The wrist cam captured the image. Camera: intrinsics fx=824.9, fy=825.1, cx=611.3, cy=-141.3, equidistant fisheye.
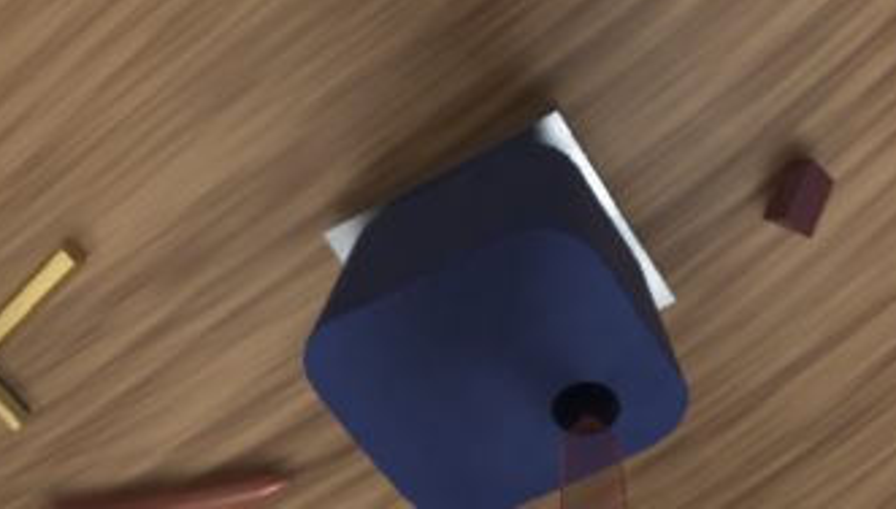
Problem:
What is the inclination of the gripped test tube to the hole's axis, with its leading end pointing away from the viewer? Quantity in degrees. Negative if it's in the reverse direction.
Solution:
1
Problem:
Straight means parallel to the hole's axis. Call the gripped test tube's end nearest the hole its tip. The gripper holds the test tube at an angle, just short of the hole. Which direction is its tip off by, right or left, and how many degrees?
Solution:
Right, 3 degrees
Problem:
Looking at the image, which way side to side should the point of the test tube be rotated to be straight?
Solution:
Left
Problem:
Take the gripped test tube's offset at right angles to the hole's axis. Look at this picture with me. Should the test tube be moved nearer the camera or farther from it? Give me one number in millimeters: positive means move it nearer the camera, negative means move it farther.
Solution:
+3 mm
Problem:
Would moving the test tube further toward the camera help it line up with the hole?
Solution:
Yes
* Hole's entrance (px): (586, 409)
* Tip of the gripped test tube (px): (588, 420)
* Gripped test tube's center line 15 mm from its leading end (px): (591, 466)
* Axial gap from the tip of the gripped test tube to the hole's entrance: 0 mm
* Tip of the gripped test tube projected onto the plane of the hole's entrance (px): (588, 419)
